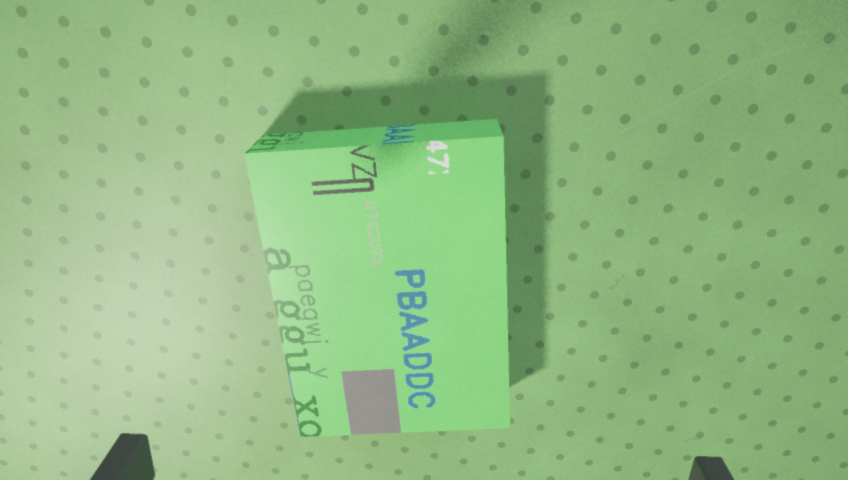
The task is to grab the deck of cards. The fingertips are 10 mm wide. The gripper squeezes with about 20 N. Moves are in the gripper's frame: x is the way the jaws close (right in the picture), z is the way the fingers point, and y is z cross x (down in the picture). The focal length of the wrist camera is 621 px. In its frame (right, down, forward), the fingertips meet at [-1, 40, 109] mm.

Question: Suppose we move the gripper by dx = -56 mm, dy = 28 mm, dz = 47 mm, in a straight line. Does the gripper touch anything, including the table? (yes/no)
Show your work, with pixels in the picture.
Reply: Path of the gripper's tip: [419, 465] to [210, 406]
Height above the table: 75 mm to 27 mm
Nothing is in the way.
Answer: no
